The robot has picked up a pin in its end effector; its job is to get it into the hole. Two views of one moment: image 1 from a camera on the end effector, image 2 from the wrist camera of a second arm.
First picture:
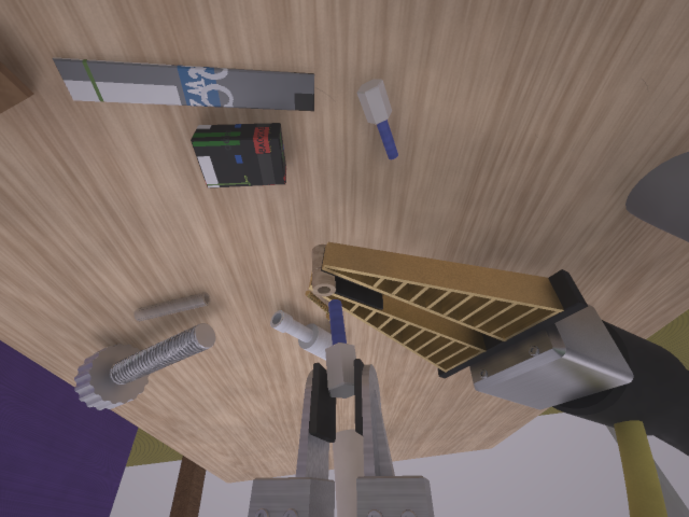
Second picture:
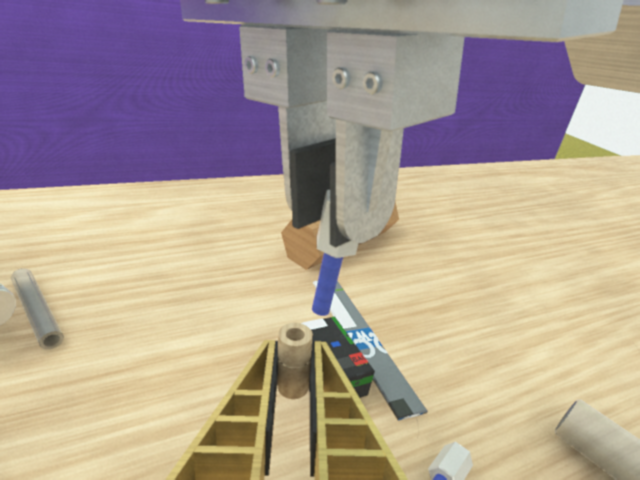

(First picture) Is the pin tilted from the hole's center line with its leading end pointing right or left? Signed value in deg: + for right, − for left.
-1.8
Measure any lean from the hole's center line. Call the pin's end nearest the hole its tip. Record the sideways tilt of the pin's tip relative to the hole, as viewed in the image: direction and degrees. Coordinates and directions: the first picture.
Left, 1.8°
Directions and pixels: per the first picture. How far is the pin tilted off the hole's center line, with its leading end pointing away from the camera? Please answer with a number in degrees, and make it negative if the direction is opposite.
7.4
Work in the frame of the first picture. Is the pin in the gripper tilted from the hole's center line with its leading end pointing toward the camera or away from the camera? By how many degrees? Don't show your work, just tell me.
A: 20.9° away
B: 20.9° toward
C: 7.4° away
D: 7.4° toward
C
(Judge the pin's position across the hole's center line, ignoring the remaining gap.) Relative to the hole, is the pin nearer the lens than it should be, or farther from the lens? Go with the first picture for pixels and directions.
Nearer
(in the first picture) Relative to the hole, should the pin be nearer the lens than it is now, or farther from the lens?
Farther
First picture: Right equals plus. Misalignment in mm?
4.3 mm
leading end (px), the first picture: [334, 303]
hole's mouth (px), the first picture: [324, 290]
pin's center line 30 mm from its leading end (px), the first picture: [342, 371]
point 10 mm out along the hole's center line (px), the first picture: [325, 309]
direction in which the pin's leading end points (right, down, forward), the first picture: [-0.11, -0.68, 0.72]
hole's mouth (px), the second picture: [295, 333]
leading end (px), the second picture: [320, 310]
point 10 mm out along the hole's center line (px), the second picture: [296, 308]
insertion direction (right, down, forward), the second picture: [-0.05, 0.86, 0.51]
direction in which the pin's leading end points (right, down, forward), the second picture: [-0.18, 0.86, 0.48]
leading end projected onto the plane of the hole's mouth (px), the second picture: [318, 337]
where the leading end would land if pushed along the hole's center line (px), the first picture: [333, 282]
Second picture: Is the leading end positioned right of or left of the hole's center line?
right
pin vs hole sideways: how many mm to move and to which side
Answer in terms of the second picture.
7.2 mm, left
